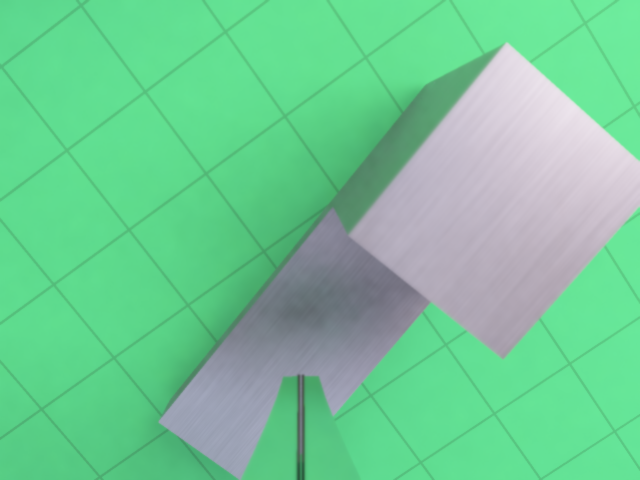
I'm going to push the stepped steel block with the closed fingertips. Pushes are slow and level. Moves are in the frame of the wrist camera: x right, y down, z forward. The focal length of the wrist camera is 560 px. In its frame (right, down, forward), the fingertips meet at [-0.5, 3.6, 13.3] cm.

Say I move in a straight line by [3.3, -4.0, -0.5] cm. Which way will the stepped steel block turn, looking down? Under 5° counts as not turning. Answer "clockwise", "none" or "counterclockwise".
none

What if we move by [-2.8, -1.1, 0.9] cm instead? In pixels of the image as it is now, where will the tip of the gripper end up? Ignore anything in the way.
[192, 340]

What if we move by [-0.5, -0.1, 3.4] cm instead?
[289, 357]
